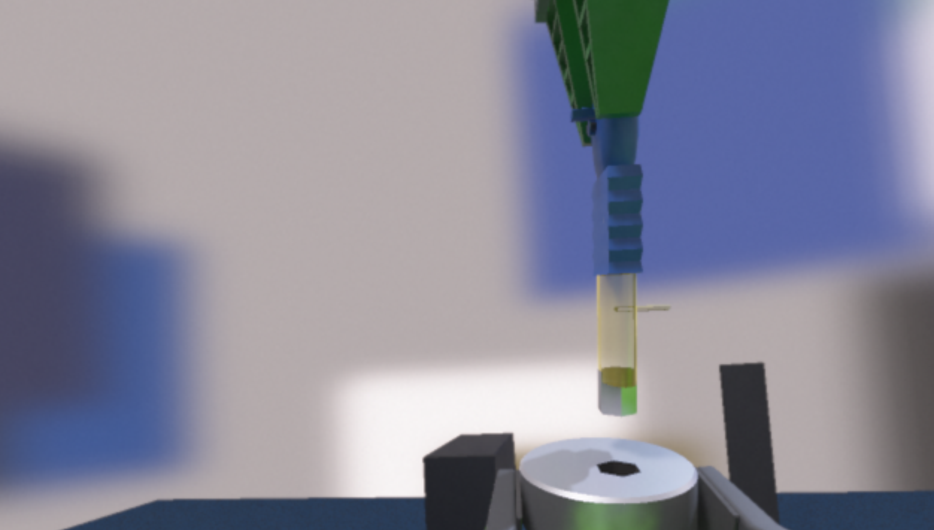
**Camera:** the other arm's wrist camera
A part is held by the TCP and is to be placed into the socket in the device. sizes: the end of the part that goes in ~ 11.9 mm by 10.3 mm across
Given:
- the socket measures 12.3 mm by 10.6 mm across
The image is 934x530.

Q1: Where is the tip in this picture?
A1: (617, 412)

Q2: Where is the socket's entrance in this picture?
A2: (618, 468)

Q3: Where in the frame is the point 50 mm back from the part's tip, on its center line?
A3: (615, 243)

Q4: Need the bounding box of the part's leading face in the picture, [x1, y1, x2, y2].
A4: [599, 407, 635, 416]

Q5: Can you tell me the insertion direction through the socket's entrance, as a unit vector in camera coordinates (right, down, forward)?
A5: [0.04, 0.99, 0.12]

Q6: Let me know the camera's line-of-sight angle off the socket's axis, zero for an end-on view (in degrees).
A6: 69.1 degrees

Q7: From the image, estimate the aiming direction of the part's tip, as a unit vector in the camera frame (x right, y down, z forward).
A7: [0.04, 0.99, 0.11]

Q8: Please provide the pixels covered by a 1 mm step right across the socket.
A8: 3.9

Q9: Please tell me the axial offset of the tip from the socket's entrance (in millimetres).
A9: 10.8 mm

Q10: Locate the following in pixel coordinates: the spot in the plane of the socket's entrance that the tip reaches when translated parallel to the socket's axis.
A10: (617, 446)

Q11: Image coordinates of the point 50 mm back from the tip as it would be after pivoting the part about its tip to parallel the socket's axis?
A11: (615, 243)

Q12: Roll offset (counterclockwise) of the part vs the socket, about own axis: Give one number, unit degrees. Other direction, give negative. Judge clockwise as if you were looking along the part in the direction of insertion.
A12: 0.2

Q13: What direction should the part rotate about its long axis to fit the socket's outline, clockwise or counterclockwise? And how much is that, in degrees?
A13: clockwise, 0.2 degrees

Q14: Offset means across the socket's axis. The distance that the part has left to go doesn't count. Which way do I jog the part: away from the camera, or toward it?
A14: toward

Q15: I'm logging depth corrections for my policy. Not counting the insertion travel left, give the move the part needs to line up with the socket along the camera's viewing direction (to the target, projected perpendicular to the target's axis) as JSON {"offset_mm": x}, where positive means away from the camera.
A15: {"offset_mm": -17.9}

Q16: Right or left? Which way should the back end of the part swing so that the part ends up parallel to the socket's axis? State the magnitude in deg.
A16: 0.0 degrees
